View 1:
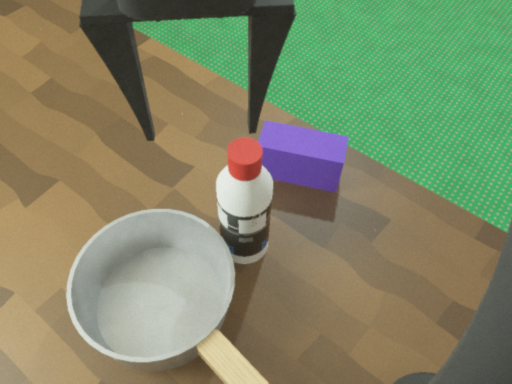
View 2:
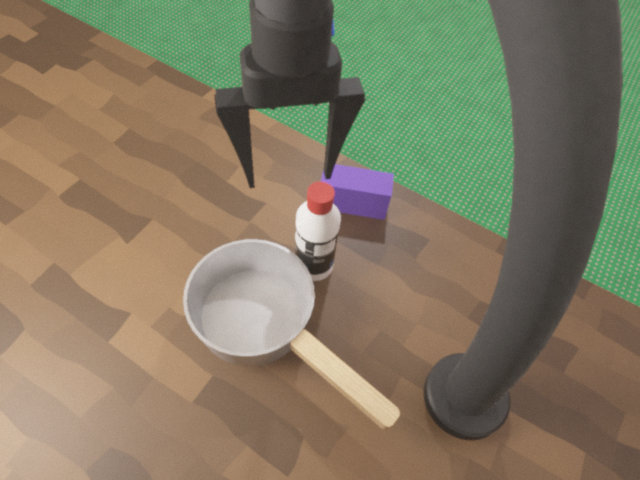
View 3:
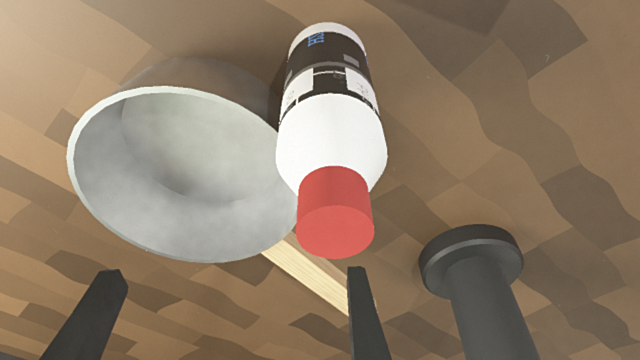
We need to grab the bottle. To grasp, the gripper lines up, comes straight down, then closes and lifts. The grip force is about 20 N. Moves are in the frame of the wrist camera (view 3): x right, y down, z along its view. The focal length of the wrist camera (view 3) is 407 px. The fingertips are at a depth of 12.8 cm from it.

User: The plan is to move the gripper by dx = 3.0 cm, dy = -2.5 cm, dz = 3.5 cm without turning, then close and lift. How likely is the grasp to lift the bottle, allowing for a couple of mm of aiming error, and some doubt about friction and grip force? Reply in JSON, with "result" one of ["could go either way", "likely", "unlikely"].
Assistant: {"result": "likely"}

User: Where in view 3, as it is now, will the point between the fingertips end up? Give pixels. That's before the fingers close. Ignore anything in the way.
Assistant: [329, 192]

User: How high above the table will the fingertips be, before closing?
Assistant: 12.3 cm
